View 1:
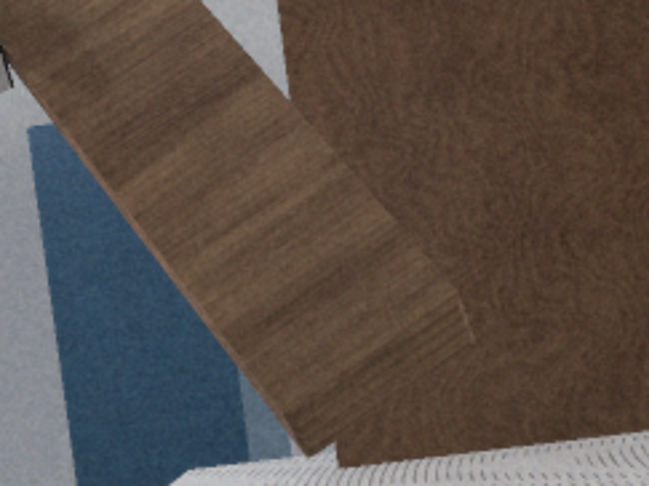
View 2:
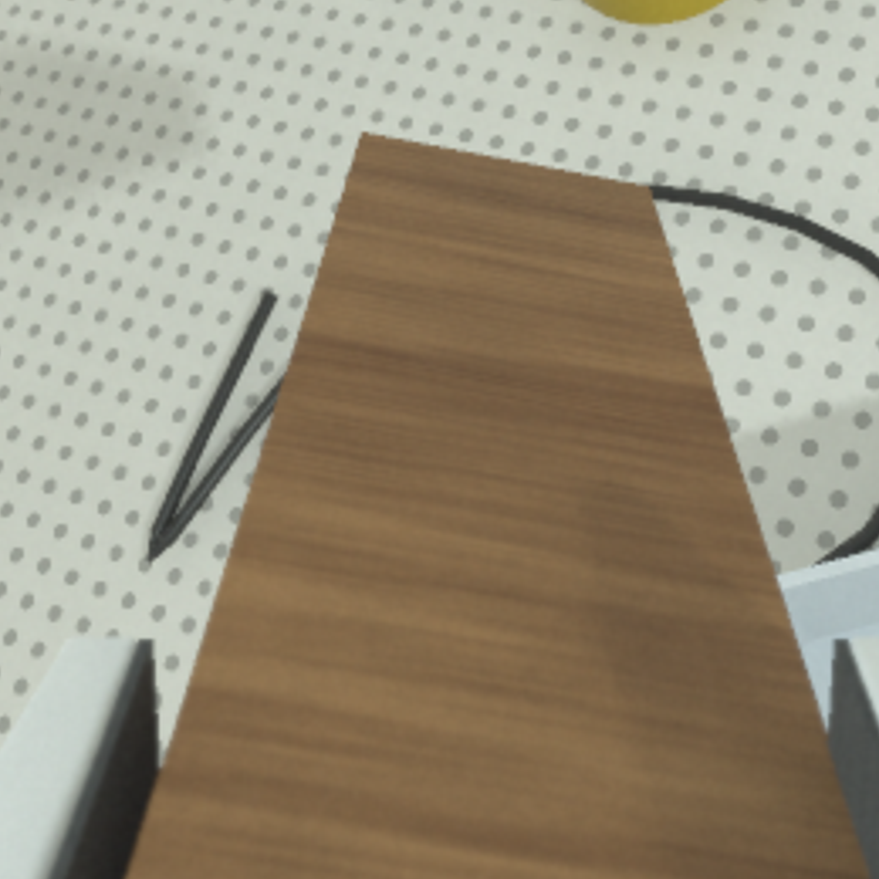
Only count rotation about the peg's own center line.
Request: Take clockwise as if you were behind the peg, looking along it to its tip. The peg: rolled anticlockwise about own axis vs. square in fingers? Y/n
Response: No

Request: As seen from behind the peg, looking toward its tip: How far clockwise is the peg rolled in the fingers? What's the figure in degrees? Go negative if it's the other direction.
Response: +11

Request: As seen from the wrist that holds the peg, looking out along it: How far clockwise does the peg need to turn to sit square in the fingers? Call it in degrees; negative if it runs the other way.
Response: -11

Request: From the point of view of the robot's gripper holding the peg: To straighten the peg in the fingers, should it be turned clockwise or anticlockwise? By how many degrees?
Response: Anticlockwise, 11 degrees
